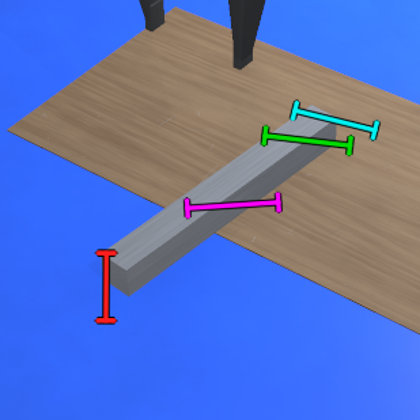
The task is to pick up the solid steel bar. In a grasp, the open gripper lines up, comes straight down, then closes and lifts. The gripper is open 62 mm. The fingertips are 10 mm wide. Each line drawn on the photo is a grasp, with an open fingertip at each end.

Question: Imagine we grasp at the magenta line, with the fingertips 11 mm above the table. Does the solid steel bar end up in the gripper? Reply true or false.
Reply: false
